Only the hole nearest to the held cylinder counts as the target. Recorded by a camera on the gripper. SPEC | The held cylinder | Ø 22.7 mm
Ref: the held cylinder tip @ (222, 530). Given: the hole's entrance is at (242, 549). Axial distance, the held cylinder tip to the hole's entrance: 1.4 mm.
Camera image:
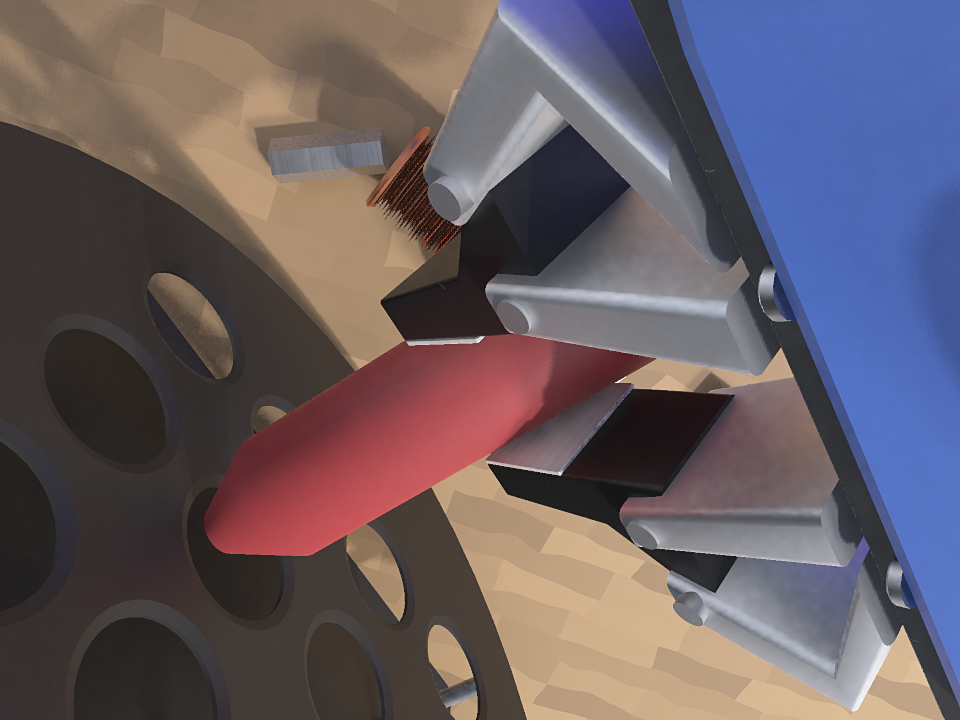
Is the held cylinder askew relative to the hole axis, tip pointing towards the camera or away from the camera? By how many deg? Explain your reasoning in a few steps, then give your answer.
If it were straight, the held cylinder would be seen about 55° from end-on
It's seen about 55° from end-on
Its rear end leans 55 - 55 = 0°
Final answer: 0°
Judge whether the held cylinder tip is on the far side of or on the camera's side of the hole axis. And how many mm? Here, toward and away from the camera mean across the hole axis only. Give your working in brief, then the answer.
Tip at (222, 530), hole at (242, 549)
Gap along the axis ≈ 1.4 mm
Pushed straight in, it lands at (215, 533)
Its miss has a component of 17.5 px towards the camera
Scale that way ≈ 3.4 px/mm
Offset = 17.5 / 3.4 = 5.1 mm
Final answer: Camera's side, 5.1 mm
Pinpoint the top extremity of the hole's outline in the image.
(212, 485)
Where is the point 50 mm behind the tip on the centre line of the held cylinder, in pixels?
(458, 390)
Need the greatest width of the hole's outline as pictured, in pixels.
142 px
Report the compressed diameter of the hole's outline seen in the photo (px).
85 px
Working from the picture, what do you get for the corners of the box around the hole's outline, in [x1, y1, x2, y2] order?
[191, 484, 287, 618]
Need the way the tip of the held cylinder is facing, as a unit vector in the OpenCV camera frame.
[-0.84, 0.50, 0.22]
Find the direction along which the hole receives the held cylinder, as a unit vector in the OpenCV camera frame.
[-0.86, 0.45, 0.22]
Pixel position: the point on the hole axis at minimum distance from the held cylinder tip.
(248, 546)
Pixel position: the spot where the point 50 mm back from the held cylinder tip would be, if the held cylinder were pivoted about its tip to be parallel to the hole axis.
(466, 405)
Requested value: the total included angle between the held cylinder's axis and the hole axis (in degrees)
3°
